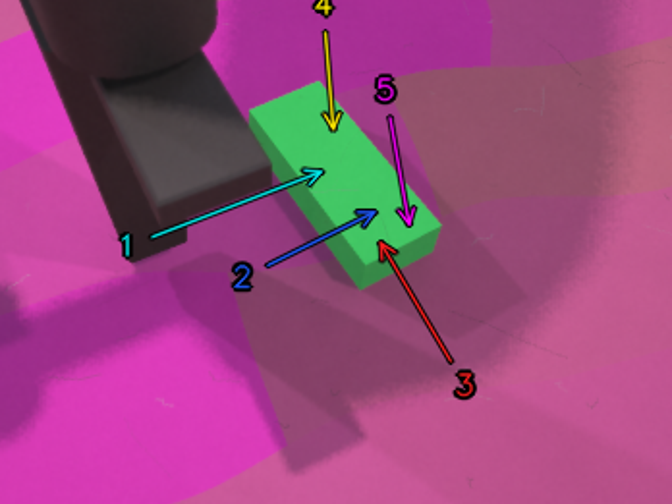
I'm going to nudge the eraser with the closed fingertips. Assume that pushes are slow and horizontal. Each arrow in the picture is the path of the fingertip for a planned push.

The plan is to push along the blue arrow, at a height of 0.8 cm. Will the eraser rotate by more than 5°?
Yes
